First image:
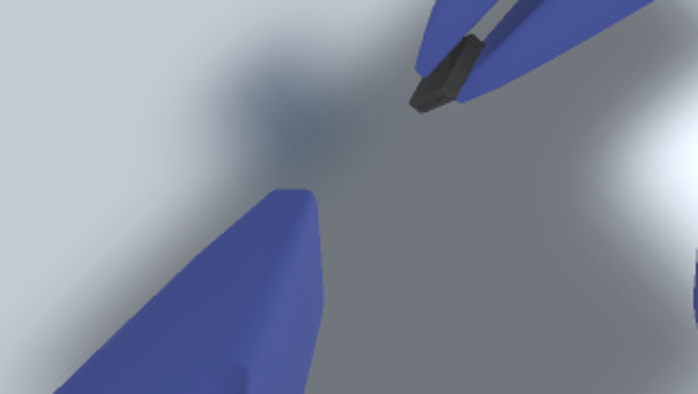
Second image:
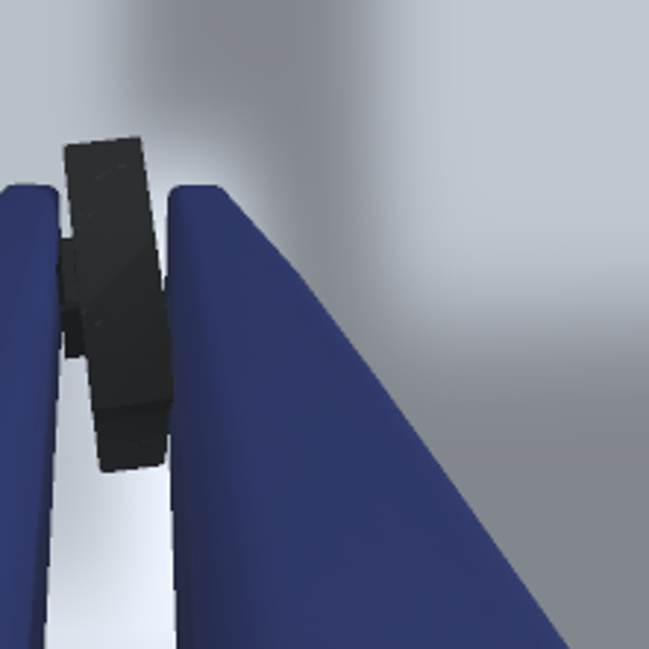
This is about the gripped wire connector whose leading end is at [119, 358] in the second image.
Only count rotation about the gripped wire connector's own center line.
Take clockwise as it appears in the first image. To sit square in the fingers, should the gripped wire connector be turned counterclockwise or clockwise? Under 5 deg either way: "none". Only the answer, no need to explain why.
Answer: Counterclockwise
